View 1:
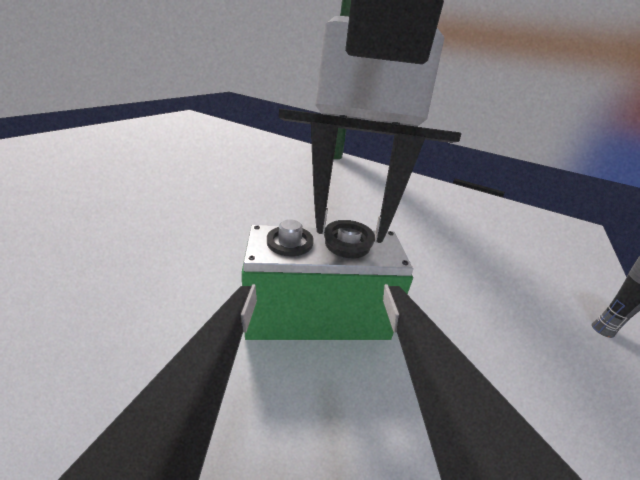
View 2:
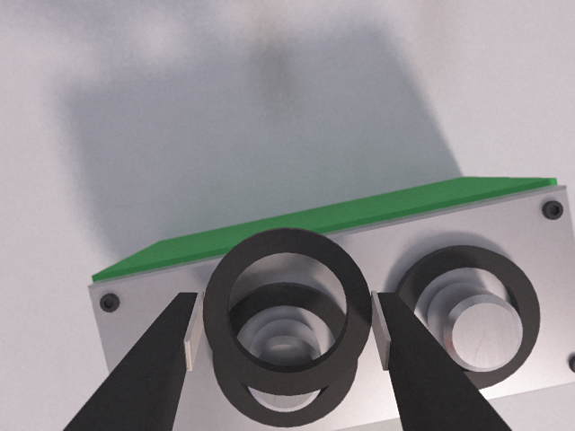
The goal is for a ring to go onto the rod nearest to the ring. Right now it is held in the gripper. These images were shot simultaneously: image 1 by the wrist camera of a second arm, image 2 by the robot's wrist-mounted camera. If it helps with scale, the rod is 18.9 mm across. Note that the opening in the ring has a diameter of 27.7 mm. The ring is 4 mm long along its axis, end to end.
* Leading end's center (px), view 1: [349, 237]
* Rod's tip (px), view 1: [350, 227]
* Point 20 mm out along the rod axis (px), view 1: [354, 205]
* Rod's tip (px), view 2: [284, 376]
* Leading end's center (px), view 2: [287, 308]
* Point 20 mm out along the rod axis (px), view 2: [283, 416]
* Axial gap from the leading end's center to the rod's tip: 0 mm
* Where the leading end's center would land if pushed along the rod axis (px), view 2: [287, 308]
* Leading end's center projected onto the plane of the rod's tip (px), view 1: [348, 238]
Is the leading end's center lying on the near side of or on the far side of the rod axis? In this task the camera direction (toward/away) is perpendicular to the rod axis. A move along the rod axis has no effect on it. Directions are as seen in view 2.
Near side
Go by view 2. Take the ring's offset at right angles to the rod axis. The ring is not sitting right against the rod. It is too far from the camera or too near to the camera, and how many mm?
Too near to the camera, by 17 mm.
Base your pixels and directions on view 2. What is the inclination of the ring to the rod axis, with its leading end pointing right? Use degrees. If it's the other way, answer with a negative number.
0
